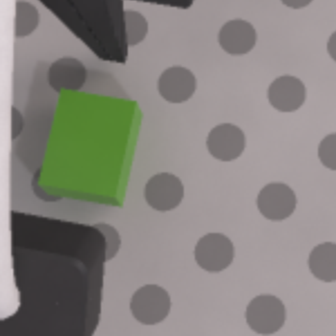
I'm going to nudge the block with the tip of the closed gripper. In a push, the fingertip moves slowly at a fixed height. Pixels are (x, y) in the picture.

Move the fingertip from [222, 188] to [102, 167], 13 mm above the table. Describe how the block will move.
It slides, and turns clockwise by about 15° (seen from above).
